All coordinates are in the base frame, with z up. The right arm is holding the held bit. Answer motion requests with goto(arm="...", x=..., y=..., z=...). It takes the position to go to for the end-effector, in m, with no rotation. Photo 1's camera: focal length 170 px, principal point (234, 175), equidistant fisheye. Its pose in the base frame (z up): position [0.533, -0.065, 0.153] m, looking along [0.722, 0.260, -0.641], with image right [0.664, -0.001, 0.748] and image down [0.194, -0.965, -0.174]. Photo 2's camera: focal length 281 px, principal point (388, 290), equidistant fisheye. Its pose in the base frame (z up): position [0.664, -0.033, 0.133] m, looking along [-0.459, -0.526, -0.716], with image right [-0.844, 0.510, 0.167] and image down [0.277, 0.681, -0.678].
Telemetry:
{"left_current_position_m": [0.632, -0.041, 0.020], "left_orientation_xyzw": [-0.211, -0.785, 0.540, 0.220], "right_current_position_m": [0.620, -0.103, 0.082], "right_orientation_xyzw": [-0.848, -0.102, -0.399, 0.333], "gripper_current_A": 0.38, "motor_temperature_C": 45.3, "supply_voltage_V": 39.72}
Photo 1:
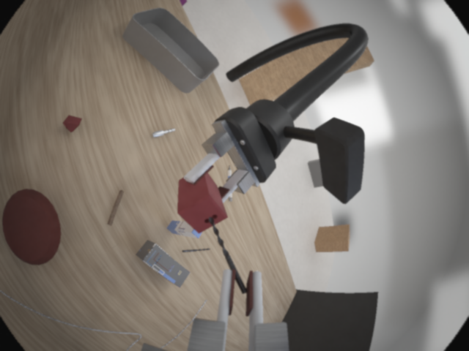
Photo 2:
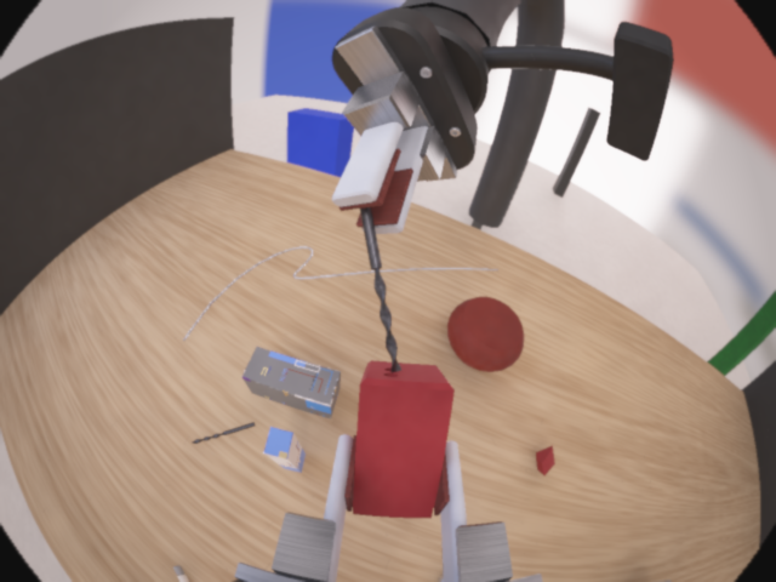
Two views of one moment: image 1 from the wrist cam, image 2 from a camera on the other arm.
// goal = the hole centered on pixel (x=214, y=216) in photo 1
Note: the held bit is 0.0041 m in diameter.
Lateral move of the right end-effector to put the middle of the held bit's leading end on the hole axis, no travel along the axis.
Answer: goto(arm="right", x=0.623, y=-0.103, z=0.084)
